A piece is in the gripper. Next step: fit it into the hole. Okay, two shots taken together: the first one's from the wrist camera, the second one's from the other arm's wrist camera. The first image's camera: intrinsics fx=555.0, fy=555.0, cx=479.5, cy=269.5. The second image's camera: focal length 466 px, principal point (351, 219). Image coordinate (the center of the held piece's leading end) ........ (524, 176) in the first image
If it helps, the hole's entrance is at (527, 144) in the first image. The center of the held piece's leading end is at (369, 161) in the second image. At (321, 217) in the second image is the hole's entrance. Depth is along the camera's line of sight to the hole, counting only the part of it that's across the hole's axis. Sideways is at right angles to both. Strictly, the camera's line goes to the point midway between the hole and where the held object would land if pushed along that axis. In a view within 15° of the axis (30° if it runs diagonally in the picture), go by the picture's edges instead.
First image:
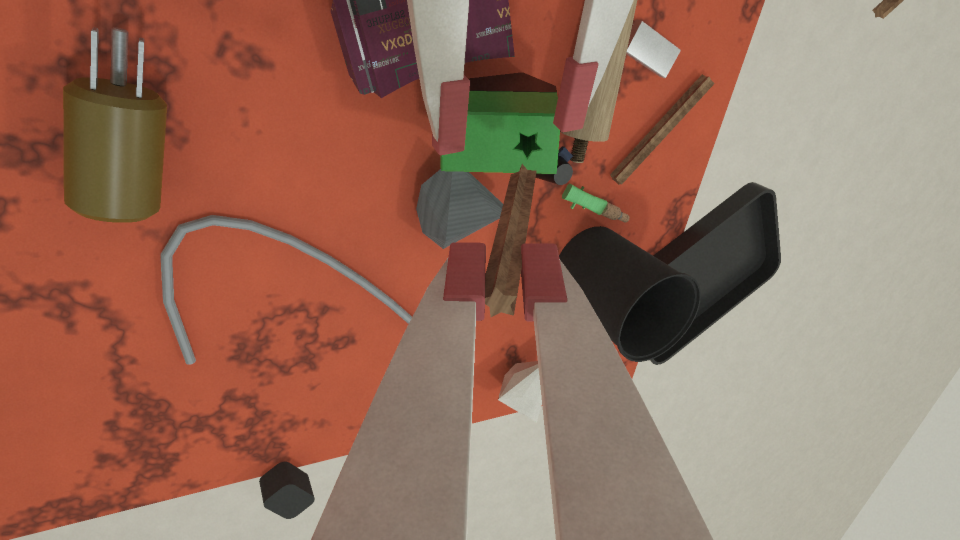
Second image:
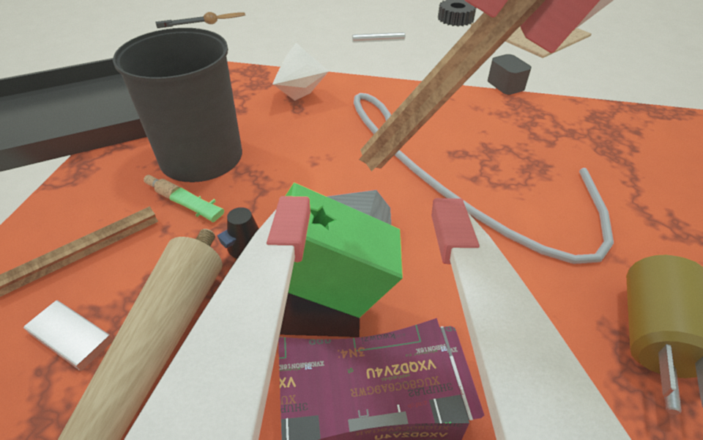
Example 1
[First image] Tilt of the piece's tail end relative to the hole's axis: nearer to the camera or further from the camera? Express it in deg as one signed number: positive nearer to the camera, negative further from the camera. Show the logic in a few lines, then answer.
Tip at (524, 176)
50 mm back along its center line: (510, 244)
If it were straight, that would be at (526, 246)
The difference has a component of 1.6 px nearer to the camera
At about 3.12 px/mm, that's 1.6 / 3.12 = 0.5 mm
Its tail end leans asin(0.5 / 50) = 1° that way, so its tip points further from the camera
Answer: 1

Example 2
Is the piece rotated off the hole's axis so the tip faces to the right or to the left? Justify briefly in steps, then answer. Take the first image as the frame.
Tip at (524, 176)
50 mm back along its center line: (510, 244)
If it were straight, that would be at (526, 246)
The difference has a component of 15.2 px to the left
At about 3.59 px/mm, that's 15.2 / 3.59 = 4.2 mm
Its tail end leans asin(4.2 / 50) = 5° that way, so its tip points to the right
Answer: right

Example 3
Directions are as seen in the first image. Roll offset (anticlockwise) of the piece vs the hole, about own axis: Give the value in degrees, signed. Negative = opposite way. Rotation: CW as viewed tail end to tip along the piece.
-24
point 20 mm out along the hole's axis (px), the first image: (528, 163)
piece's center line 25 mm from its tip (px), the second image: (419, 106)
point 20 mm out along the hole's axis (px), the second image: (349, 181)
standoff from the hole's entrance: 30.2 mm
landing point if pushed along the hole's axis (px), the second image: (325, 216)
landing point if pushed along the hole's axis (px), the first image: (523, 147)
